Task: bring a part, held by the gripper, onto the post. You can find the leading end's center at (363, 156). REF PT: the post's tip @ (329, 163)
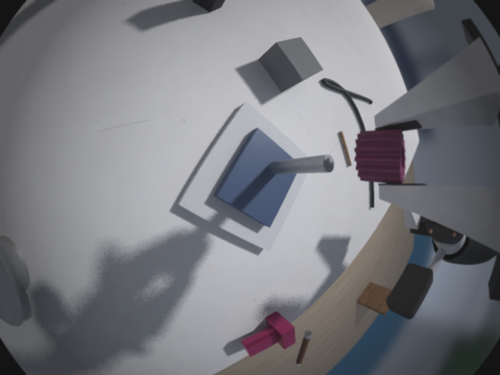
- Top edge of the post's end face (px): (328, 154)
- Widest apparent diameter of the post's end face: 18 px
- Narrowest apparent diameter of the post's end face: 11 px
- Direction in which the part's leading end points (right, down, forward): [-0.57, -0.09, 0.82]
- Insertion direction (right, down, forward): [-0.46, -0.04, 0.89]

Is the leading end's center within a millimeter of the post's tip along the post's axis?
No
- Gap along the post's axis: 16.4 mm
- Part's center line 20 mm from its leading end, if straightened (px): (400, 153)
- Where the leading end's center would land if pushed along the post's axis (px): (337, 158)

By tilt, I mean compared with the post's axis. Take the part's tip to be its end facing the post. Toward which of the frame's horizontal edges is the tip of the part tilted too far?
Toward the top edge

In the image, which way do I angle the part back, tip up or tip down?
Tip down

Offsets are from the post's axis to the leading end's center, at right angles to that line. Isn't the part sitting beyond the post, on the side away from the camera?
Yes

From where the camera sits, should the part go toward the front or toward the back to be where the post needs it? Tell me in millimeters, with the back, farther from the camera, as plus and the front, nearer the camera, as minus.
-8.0 mm

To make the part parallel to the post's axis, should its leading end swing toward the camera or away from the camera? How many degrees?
Away, 7 degrees

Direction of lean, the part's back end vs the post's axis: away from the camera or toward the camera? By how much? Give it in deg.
Away, 7 degrees

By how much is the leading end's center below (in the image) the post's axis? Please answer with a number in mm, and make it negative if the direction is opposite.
-2.3

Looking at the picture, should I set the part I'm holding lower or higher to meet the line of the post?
lower
